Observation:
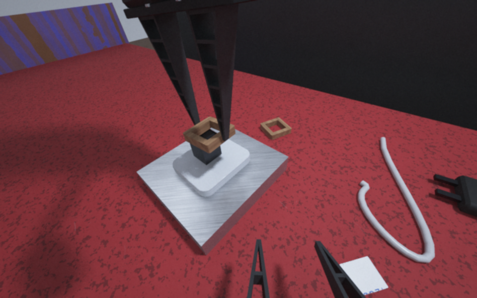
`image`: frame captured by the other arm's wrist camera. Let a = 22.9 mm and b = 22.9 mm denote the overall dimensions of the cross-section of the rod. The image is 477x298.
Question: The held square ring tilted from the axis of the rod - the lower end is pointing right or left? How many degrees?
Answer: right, 2°
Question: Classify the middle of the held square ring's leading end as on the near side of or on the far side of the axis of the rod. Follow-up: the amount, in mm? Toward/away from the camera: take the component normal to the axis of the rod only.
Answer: near side, 14.0 mm
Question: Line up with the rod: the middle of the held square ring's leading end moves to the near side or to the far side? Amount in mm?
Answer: far side, 14.0 mm
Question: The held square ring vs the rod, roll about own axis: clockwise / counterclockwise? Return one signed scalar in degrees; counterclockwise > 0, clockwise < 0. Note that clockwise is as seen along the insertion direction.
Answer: +3
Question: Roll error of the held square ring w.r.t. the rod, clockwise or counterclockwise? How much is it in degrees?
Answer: counterclockwise, 3°
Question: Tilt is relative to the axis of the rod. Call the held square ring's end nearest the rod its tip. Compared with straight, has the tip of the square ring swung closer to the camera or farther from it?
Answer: closer
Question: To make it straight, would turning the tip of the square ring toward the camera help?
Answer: No
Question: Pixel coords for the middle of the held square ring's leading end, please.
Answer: [210, 137]
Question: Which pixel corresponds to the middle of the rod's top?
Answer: [202, 132]
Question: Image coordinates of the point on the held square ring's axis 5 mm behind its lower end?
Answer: [209, 132]
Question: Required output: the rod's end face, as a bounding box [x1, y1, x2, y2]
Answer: [189, 125, 215, 141]
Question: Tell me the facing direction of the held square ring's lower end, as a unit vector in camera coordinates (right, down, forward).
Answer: [0.12, 0.77, 0.63]
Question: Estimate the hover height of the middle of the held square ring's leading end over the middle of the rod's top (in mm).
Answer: 3.3 mm
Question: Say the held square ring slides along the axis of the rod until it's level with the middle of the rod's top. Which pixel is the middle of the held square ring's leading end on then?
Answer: [211, 139]
